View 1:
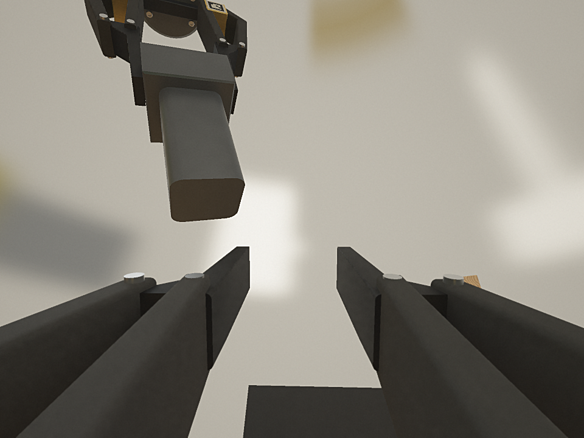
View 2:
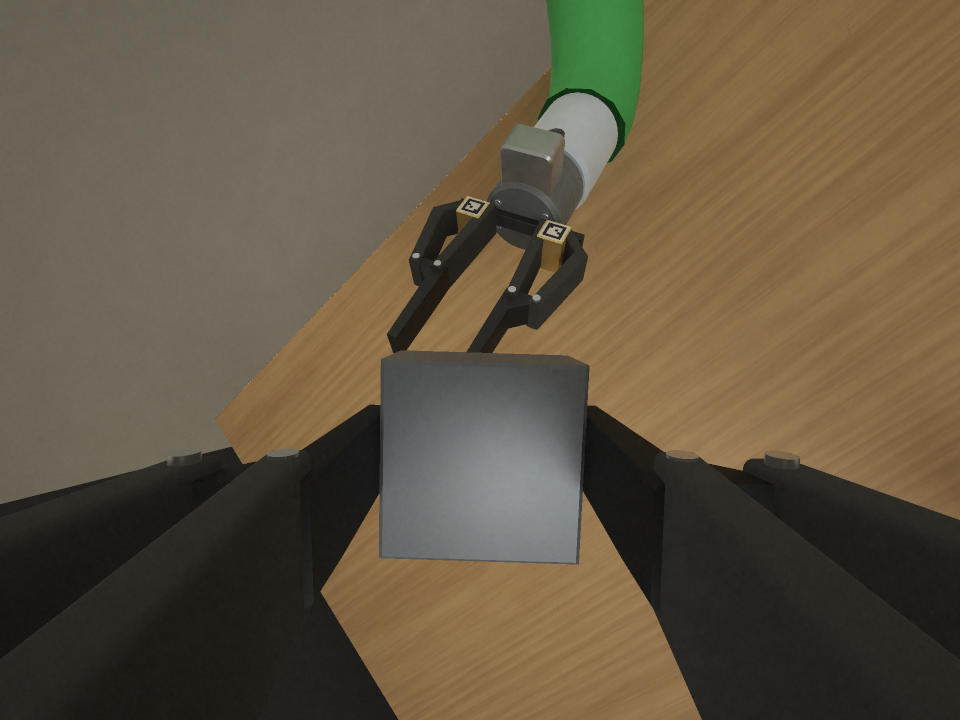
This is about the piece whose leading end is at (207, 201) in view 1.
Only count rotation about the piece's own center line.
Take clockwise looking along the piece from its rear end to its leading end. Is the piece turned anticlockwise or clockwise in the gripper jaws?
Clockwise
